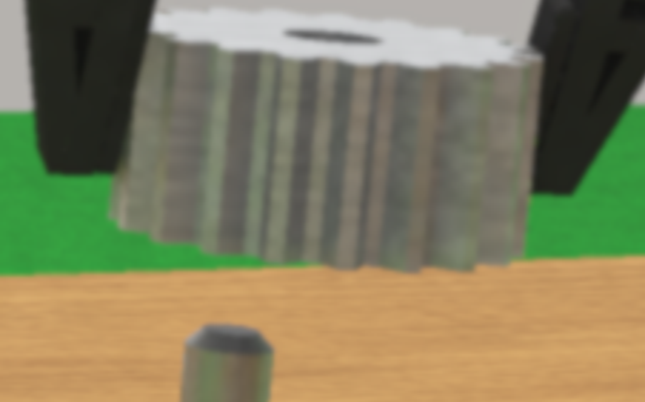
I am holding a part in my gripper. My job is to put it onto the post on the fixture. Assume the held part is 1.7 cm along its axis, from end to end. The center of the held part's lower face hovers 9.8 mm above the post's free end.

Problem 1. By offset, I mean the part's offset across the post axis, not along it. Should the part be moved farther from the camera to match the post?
Yes
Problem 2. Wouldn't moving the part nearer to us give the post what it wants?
No
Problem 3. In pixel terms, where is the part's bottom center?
[314, 234]
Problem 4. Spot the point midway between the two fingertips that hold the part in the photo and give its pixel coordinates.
[305, 172]
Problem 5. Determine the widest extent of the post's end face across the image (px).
57
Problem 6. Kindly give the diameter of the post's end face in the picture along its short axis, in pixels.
10
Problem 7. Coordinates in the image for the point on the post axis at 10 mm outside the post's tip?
[241, 217]
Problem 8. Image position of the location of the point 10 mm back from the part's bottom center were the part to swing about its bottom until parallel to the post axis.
[325, 121]
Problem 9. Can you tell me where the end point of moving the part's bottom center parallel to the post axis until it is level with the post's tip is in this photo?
[304, 344]
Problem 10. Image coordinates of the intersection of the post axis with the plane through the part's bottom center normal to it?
[240, 220]
